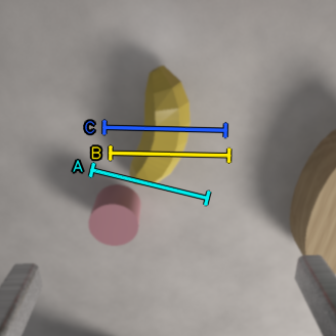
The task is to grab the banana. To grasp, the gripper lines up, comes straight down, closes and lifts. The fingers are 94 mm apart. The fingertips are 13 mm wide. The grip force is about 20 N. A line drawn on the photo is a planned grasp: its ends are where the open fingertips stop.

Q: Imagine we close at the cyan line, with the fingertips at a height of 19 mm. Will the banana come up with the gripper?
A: No
